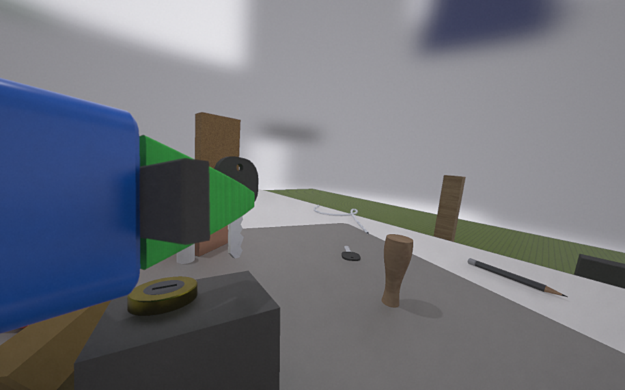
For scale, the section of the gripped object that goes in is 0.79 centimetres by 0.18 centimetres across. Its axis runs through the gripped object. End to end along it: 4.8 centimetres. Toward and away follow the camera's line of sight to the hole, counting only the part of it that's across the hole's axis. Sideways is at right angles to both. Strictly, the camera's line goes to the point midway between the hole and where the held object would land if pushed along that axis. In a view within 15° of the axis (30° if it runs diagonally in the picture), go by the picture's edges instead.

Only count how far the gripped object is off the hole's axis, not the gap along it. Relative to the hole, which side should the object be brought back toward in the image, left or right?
Left
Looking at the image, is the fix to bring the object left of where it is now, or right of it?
The fix is to bring it left.
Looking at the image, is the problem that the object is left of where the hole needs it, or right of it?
It's right of it.
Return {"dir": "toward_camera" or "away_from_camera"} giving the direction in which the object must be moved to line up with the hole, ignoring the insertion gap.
{"dir": "toward_camera"}
